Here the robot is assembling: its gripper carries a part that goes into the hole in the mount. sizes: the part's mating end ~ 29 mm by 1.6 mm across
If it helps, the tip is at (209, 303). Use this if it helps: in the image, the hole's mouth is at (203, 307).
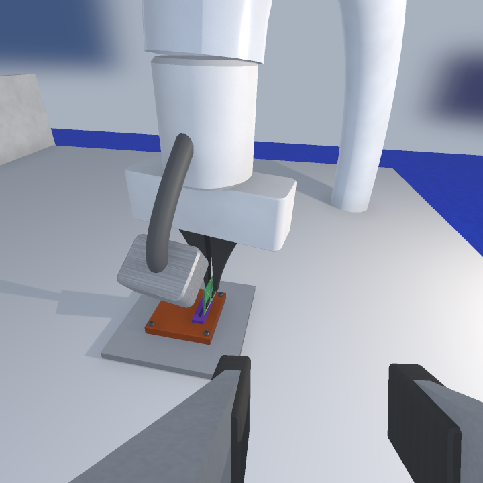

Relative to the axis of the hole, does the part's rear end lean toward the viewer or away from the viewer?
toward
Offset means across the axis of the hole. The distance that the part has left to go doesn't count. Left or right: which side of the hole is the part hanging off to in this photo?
right
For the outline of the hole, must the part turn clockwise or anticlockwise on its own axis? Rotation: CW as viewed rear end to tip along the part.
anticlockwise
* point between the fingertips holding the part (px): (212, 288)
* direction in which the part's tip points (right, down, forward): [-0.12, 0.63, 0.77]
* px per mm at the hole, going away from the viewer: 0.6
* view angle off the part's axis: 27°
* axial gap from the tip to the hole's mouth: 4.2 mm
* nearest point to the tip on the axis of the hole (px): (203, 304)
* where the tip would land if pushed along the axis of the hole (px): (209, 306)
